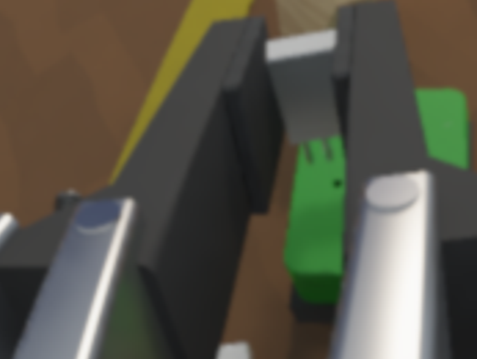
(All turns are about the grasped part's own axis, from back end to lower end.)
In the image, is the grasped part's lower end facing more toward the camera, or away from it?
away

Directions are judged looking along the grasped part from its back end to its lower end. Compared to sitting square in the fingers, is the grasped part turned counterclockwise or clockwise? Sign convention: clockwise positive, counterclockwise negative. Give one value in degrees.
-5
